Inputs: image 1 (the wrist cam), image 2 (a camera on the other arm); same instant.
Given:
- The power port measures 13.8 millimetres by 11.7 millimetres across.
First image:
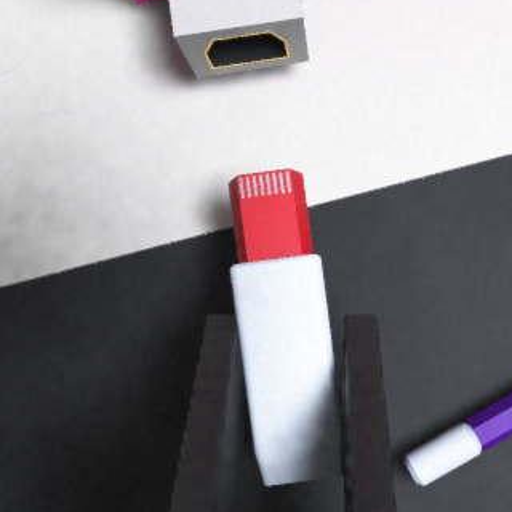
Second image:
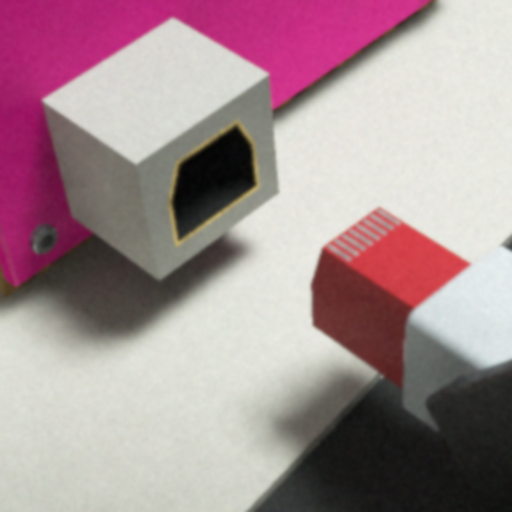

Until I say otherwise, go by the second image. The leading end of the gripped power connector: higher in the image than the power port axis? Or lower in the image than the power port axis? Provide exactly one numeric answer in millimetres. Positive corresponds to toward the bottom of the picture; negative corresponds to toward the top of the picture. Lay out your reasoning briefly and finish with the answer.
Tip at [349, 261], power port at [212, 179]
Gap along the axis ≈ 22.9 mm
Pushed straight in, it lands at [215, 173]
Its miss has a component of 6.4 px toward the top of the picture
Scale that way ≈ 8.13 px/mm
Offset = 6.4 / 8.13 = 0.8 mm
Answer: -0.8
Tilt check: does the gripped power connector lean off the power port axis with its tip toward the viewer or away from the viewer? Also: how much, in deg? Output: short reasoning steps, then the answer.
Tip at [349, 261]
20 mm back along its center line: [482, 348]
If it were straight, that would be at [482, 348]
The difference has a component of 0.0 px toward the viewer
At about 3.65 px/mm, that's 0.0 / 3.65 = 0.0 mm
Its tail end leans asin(0.0 / 20) = 0° that way
Answer: 0 degrees
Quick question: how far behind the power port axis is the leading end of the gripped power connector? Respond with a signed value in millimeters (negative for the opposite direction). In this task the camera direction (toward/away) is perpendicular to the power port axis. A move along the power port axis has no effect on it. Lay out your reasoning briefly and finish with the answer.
The second image: tip at [349, 261], power port at [212, 179]
The first image: tip at [265, 178], power port at [246, 49]
Let g be the gap along the axis, d the offset away from the second image's camera, and s the offset downward in the second image
s ≈ -0.8 mm
In the second image it looks 18.3 mm out along the axis: 0.8 g + 0.6 d = 18.3
In the first image it looks 0.5 mm across the axis (right is positive): 0.64 d - 0.77 s = 0.5
Solving: g = 23.0 mm, d = -0.2 mm
Answer: -0.2
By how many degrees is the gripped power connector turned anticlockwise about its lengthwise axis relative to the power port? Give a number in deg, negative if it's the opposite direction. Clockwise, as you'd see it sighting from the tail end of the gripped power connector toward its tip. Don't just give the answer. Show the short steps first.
Across its tip, its midline runs from [308, 291] to [388, 232]
Matched to the power port, that would run from [309, 292] to [388, 231]
So it's rolled about 2° clockwise
Answer: -2
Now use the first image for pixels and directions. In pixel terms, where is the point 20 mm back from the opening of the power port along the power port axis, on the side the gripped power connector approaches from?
[261, 163]
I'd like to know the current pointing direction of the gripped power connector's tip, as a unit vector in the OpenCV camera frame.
[-0.13, -0.99, -0.04]
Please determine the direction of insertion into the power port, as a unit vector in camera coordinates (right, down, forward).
[-0.13, -0.99, -0.04]
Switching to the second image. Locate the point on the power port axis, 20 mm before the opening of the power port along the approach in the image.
[328, 255]
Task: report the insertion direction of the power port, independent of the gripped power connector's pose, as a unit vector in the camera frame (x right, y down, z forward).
[-0.69, -0.54, 0.48]
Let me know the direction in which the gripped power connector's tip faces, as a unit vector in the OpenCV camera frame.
[-0.69, -0.54, 0.48]
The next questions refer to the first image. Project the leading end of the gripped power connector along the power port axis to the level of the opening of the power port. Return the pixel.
[248, 47]
